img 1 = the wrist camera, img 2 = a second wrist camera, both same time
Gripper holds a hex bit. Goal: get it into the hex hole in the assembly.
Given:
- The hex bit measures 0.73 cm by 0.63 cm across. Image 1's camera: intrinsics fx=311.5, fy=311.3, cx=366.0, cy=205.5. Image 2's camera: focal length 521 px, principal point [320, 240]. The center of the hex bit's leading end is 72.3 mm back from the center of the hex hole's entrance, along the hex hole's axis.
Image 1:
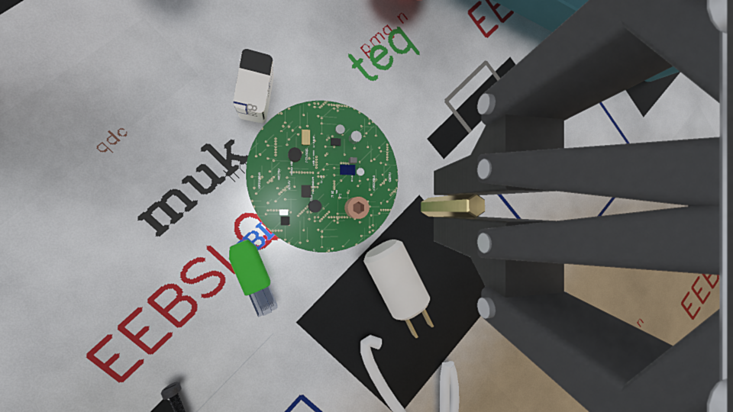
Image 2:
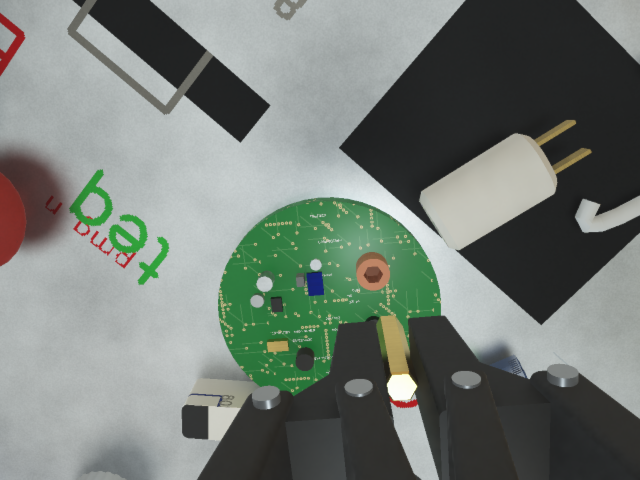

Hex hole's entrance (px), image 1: [358, 207]
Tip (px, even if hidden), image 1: [427, 206]
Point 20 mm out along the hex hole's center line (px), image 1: [367, 207]
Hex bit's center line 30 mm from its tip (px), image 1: [475, 205]
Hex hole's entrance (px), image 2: [373, 274]
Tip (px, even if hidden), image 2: [388, 326]
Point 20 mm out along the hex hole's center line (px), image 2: [376, 292]
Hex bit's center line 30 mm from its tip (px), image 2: [400, 385]
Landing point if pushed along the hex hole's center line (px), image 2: [370, 250]
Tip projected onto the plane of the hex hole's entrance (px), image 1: [374, 207]
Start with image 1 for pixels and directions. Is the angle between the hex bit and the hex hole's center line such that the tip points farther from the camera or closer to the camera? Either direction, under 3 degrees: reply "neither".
neither
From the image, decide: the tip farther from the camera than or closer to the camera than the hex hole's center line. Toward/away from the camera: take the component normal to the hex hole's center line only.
Farther
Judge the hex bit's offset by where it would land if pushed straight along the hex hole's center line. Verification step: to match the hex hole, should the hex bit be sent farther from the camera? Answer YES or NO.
NO
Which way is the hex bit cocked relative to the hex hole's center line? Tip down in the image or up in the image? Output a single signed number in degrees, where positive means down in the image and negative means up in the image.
1
